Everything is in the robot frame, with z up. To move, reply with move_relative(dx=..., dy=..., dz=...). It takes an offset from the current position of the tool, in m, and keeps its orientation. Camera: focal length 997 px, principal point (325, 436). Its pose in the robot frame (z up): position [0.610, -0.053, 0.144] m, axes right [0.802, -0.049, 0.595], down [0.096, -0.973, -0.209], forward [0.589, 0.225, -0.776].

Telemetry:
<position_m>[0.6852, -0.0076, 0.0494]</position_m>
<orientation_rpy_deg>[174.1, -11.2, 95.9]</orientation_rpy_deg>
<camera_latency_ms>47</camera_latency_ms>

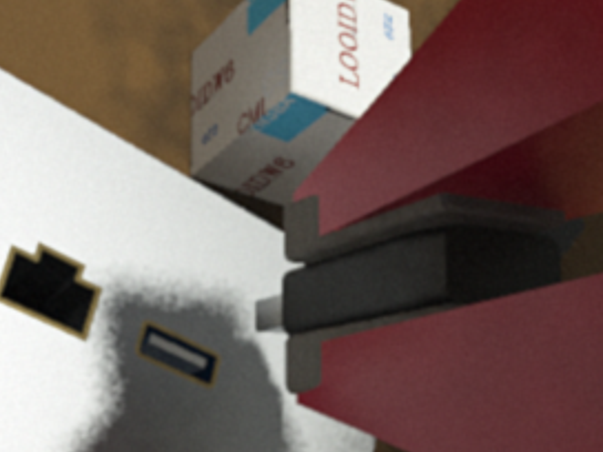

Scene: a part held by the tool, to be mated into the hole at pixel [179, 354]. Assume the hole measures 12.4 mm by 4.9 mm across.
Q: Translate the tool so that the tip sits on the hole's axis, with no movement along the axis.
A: move_relative(dx=-0.0093, dy=-0.0022, dz=0.0000)
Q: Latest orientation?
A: [174.1, -11.2, 95.9]
